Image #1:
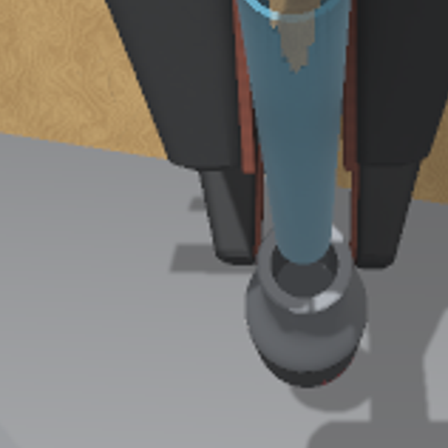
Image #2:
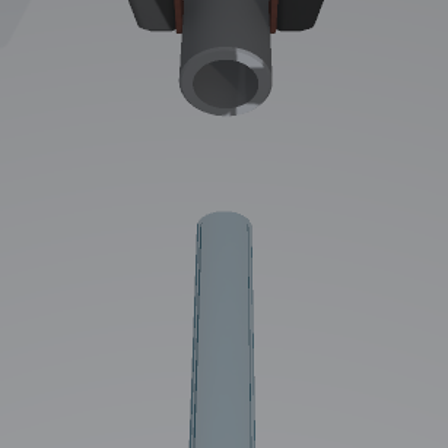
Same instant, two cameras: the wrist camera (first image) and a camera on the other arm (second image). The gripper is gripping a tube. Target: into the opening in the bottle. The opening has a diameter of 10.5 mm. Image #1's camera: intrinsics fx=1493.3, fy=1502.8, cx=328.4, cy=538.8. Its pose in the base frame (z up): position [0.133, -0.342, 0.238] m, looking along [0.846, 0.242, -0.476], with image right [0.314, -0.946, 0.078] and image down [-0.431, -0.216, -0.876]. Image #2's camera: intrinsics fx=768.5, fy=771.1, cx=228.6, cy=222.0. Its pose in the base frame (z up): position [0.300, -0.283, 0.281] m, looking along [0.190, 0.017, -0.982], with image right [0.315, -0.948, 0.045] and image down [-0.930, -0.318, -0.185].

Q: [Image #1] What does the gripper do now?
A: It's lined up and straight, so push it straight in.
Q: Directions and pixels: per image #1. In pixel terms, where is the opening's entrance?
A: (304, 264)
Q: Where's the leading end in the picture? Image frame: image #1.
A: (303, 235)
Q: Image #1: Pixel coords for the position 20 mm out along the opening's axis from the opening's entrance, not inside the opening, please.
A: (303, 244)
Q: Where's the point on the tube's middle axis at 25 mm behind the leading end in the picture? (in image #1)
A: (301, 203)
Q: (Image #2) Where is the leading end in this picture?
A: (224, 227)
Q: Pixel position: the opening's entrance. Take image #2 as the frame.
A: (225, 84)
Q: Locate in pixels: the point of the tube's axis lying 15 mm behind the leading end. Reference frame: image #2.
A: (223, 325)
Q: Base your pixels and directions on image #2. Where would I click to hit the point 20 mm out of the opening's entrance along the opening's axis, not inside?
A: (224, 183)
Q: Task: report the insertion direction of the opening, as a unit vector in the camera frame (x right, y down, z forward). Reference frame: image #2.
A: [0.00, -0.80, 0.59]
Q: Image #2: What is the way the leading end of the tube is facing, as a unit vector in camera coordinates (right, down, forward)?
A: [0.00, -0.80, 0.59]
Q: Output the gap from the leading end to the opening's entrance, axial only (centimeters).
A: 2.79
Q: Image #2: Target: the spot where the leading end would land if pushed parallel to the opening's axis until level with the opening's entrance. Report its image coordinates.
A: (225, 84)
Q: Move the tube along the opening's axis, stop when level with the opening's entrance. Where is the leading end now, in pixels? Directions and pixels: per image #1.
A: (304, 264)
